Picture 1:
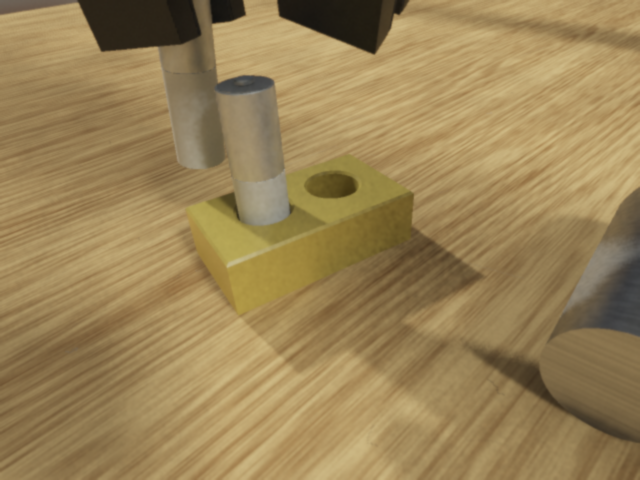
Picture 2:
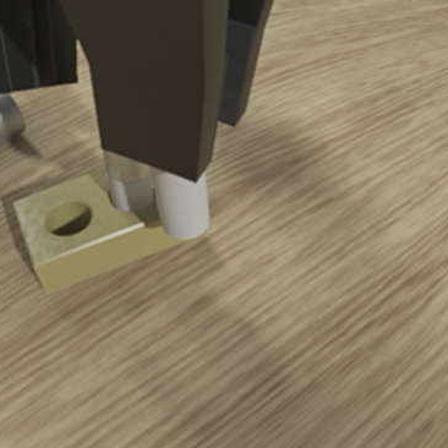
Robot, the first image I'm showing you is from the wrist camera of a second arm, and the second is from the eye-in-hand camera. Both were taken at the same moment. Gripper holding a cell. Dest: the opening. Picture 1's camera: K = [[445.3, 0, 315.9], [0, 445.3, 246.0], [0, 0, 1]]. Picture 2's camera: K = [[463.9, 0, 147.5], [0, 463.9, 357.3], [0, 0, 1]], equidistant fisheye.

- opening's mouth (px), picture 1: (332, 183)
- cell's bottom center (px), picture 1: (201, 158)
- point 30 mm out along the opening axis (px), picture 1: (328, 82)
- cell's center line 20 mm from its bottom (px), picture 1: (192, 93)
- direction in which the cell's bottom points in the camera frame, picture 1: [-0.03, 0.78, 0.62]
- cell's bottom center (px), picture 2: (185, 222)
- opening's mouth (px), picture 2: (68, 217)
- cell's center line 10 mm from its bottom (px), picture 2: (181, 198)
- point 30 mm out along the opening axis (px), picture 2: (47, 149)
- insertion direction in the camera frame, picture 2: [0.07, 0.42, 0.91]
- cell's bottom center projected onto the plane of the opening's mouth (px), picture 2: (185, 238)
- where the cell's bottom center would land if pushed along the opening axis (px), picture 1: (207, 180)

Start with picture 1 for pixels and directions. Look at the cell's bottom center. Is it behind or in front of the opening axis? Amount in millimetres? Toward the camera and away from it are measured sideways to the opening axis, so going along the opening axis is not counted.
behind, 12.4 mm

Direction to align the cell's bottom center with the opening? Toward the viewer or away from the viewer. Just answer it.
toward

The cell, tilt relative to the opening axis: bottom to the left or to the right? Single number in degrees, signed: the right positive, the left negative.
-5

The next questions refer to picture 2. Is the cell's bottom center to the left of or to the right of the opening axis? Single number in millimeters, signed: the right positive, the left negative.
+35.9
